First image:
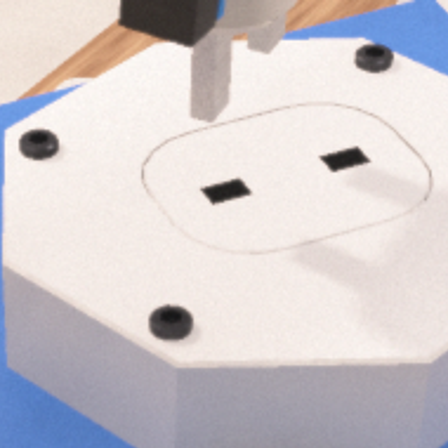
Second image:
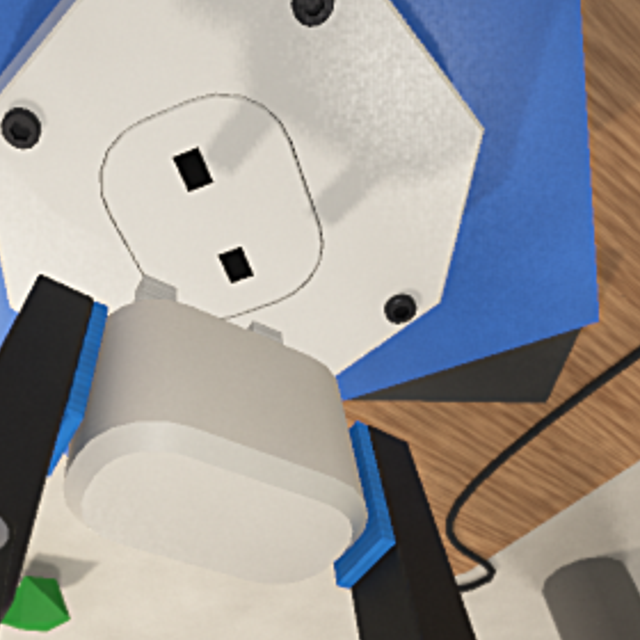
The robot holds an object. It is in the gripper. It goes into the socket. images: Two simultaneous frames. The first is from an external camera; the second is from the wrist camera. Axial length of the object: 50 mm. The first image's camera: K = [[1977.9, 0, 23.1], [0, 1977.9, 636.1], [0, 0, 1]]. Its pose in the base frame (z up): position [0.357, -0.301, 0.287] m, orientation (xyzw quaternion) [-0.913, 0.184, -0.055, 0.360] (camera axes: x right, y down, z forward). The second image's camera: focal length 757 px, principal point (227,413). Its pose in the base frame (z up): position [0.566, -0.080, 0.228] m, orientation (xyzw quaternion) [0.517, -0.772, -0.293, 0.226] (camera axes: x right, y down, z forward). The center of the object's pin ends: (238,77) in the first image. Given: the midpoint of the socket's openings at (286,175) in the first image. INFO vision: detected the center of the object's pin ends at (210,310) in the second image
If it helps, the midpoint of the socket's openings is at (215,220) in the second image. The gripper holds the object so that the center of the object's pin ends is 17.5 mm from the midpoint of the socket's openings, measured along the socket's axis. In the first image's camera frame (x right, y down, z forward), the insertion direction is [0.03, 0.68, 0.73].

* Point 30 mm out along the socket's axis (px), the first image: (298,10)
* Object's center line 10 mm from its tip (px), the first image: (241,21)
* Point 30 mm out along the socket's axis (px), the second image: (222,311)
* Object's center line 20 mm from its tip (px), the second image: (213,381)
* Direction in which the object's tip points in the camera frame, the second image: [-0.05, -0.69, 0.73]
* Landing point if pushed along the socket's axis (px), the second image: (207,259)
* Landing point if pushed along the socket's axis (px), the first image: (233,171)
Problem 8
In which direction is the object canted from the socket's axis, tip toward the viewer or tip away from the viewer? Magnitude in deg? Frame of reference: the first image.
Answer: 0°
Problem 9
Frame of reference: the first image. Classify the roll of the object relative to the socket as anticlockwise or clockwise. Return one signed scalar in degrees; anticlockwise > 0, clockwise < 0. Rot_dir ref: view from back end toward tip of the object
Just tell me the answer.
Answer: 40
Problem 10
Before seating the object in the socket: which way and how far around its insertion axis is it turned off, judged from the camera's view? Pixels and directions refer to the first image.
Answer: counterclockwise 40°
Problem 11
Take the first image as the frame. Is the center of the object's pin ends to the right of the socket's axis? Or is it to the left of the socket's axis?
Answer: Left
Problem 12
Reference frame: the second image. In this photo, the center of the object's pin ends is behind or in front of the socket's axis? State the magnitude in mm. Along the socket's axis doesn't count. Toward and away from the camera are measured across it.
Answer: Behind, 8.6 mm
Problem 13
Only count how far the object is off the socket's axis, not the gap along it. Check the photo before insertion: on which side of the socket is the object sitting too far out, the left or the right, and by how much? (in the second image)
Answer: The left, 2.0 mm
